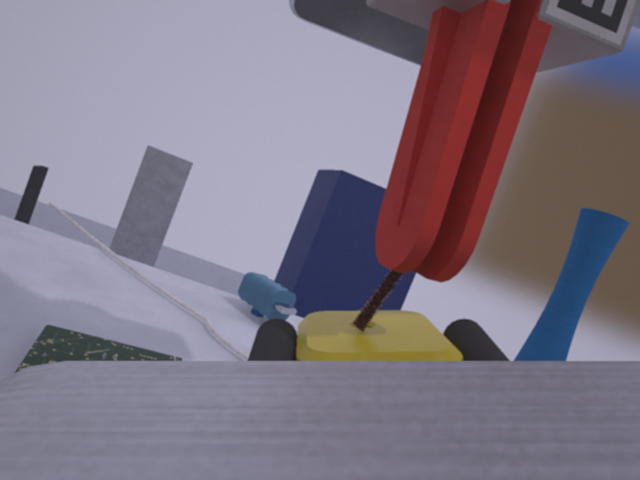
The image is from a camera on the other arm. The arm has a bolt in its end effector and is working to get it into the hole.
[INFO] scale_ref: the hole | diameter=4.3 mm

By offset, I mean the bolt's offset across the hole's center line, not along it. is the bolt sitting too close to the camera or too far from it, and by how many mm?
too close to the camera, 5.6 mm
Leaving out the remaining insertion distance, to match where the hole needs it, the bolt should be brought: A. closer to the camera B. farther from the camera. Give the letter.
B
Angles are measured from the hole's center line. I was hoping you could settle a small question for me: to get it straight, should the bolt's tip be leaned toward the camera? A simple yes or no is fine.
No
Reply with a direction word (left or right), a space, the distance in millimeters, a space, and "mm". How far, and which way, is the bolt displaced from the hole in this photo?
left 1.1 mm
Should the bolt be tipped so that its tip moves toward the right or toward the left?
Its tip should move toward the right.
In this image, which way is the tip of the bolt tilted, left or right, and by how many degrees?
Left, 35 degrees
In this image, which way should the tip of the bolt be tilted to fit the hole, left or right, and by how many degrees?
Right, 35 degrees
